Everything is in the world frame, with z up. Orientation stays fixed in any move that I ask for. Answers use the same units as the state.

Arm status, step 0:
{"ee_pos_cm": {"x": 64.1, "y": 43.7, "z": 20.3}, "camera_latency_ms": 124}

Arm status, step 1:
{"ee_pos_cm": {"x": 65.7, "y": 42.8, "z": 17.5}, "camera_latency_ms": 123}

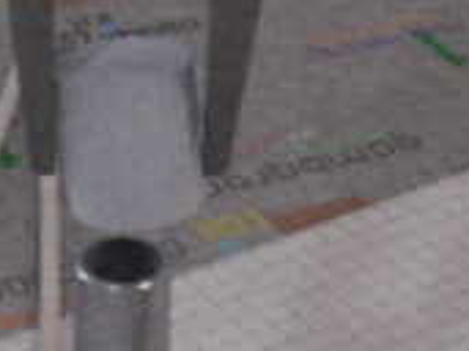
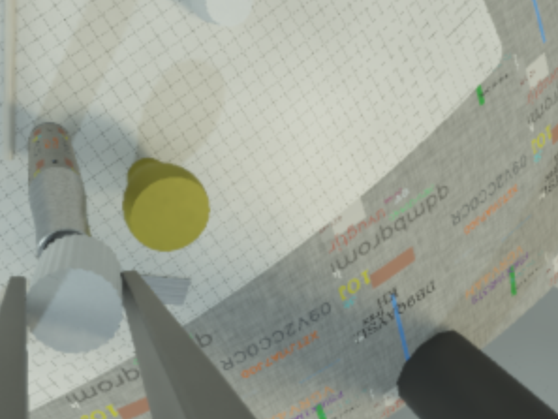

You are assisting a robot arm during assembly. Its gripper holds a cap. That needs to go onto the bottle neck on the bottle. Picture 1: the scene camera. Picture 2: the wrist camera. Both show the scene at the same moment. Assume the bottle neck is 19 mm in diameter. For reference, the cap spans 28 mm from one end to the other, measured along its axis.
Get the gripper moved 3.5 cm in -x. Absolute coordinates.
{"x": 62.2, "y": 42.8, "z": 17.5}

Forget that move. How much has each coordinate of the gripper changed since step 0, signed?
{"x": 1.6, "y": -0.9, "z": -2.8}
